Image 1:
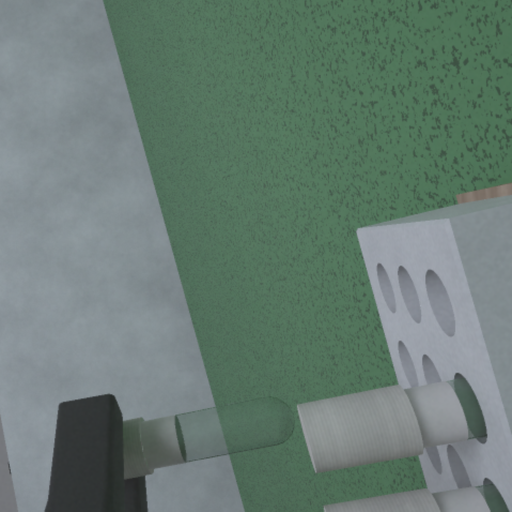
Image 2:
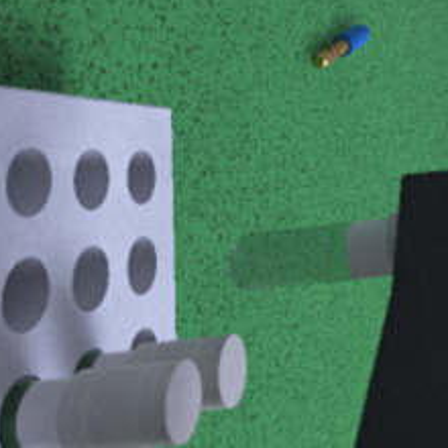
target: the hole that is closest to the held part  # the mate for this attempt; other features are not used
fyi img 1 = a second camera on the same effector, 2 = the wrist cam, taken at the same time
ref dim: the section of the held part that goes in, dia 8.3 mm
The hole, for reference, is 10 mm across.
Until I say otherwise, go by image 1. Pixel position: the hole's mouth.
(434, 384)
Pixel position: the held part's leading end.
(293, 416)
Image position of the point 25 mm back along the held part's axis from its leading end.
(155, 443)
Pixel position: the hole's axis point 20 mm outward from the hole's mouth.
(314, 407)
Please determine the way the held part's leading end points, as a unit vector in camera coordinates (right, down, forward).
[0.95, -0.25, -0.18]
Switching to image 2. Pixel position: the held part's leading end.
(229, 264)
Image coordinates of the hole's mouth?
(91, 278)
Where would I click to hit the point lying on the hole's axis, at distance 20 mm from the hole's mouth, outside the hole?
(208, 264)
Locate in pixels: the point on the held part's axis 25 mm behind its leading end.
(384, 247)
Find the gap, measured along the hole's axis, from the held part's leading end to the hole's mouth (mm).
23.8 mm
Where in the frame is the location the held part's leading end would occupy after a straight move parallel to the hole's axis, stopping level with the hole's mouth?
(88, 280)
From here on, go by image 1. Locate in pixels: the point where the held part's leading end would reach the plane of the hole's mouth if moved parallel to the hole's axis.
(436, 388)
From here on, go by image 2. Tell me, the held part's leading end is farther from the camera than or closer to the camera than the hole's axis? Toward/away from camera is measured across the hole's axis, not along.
Closer
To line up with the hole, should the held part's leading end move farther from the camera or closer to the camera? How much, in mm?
Farther, 0.7 mm
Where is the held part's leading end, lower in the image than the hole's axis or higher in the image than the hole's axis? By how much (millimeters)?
Lower, 0.3 mm
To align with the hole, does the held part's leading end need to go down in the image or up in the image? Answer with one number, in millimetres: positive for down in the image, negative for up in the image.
-0.3
